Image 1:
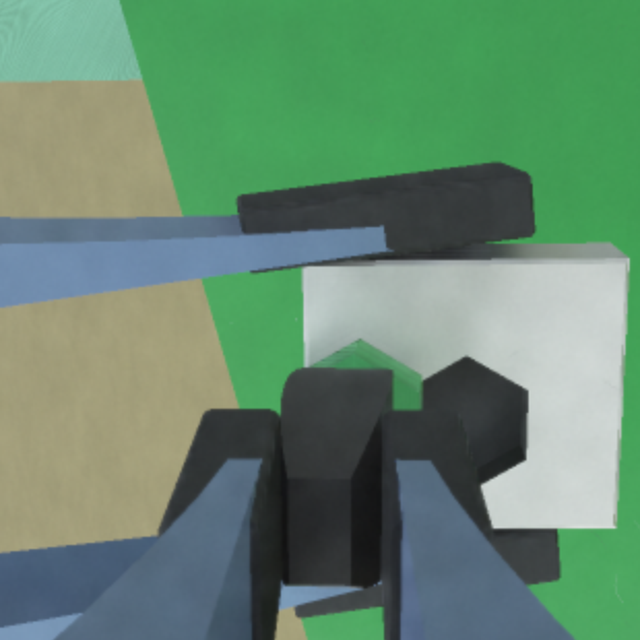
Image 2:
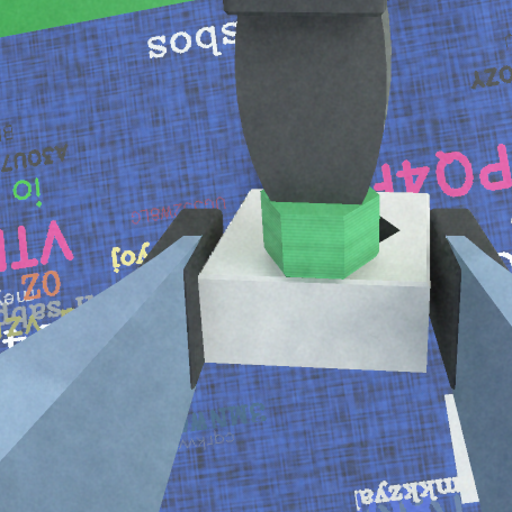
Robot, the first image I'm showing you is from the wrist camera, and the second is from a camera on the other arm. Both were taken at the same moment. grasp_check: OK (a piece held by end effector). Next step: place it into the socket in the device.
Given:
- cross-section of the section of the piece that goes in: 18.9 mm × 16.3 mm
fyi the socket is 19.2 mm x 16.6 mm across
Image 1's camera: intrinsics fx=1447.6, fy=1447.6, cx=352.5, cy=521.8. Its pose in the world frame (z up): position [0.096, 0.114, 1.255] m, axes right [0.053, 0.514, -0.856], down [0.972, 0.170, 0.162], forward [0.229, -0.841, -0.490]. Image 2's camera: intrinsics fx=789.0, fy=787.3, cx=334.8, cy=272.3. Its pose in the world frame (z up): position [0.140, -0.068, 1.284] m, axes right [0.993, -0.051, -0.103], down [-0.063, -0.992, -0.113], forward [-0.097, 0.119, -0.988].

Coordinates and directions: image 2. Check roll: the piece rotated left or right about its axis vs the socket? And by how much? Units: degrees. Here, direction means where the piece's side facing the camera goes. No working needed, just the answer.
1° left
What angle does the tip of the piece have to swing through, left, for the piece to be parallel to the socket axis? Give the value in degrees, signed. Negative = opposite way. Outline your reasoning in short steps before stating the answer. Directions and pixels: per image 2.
Tip at (321, 254)
30 mm back along its center line: (316, 71)
If it were straight, that would be at (317, 67)
The difference has a component of 1.0 px left
At about 6.87 px/mm, that's 1.0 / 6.87 = 0.1 mm
Its tail end leans asin(0.1 / 30) = 0° that way
Answer: 0
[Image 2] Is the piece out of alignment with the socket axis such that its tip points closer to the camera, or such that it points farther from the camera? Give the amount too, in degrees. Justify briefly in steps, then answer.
Tip at (321, 254)
30 mm back along its center line: (316, 71)
If it were straight, that would be at (317, 67)
The difference has a component of 3.0 px closer to the camera
At about 1.31 px/mm, that's 3.0 / 1.31 = 2.3 mm
Its tail end leans asin(2.3 / 30) = 4° that way, so its tip points farther from the camera
Answer: 4° farther
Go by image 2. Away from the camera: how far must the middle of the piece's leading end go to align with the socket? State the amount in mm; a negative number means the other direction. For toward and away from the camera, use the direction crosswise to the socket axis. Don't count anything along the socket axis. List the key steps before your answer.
Image 2: tip at (321, 254), socket at (347, 228)
Image 1: tip at (360, 407), socket at (465, 425)
Let g be the gap along the axis, d the offset away from image 2's camera, and s the offset to the right in image 2
s ≈ -4.5 mm
In image 2 it looks -4.2 mm out along the axis: 0.93 g + 0.37 d + 0.01 s = -4.2
In image 1 it looks -12.8 mm across the axis (right is positive): 0.99 d - 0.15 s = -12.8
Solving: g = 0.9 mm, d = -13.6 mm
Answer: +13.6
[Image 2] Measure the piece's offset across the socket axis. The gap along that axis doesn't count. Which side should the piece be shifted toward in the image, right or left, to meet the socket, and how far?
Right, 4.5 mm
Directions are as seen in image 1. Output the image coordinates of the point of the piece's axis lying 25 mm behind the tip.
(343, 459)
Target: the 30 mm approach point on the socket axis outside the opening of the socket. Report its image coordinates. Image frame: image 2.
(346, 58)
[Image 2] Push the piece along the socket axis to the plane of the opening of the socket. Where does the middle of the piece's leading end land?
(321, 260)
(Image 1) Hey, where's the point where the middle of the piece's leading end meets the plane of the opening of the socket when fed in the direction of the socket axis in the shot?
(360, 405)
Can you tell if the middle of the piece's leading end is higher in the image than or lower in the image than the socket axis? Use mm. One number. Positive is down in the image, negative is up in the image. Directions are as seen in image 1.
-2.8
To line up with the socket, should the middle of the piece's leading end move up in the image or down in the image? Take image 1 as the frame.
Down
